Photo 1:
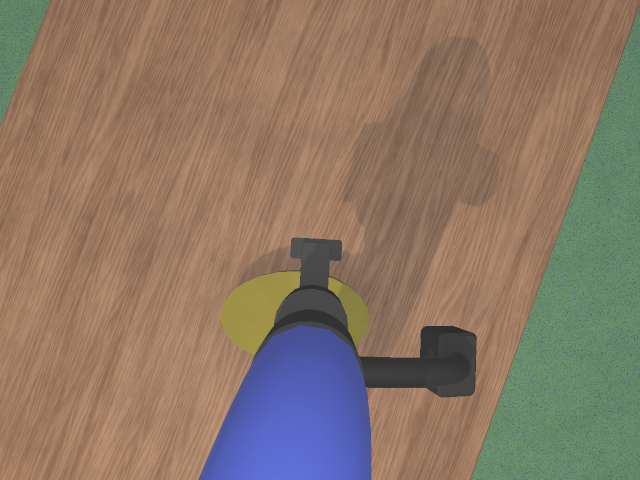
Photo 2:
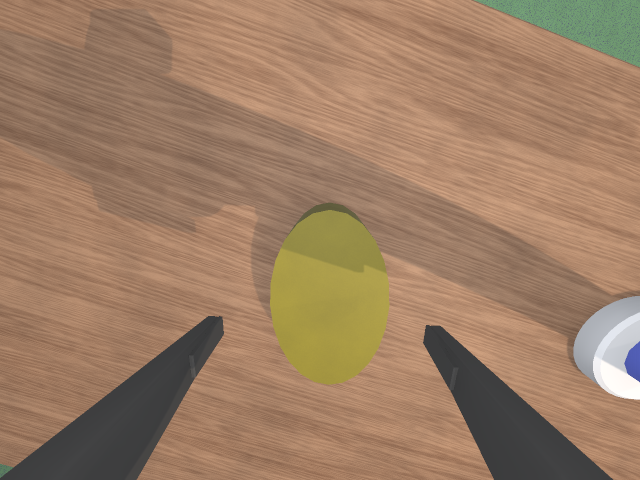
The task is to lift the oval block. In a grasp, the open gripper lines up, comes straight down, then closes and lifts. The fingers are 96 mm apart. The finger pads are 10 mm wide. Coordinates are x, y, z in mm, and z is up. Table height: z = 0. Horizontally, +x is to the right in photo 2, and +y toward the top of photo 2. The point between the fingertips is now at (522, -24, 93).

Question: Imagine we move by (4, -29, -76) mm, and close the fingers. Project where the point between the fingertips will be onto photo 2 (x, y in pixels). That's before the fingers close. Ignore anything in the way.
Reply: (329, 302)

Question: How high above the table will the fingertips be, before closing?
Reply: 17 mm

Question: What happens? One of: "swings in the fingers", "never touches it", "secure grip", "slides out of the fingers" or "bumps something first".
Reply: secure grip
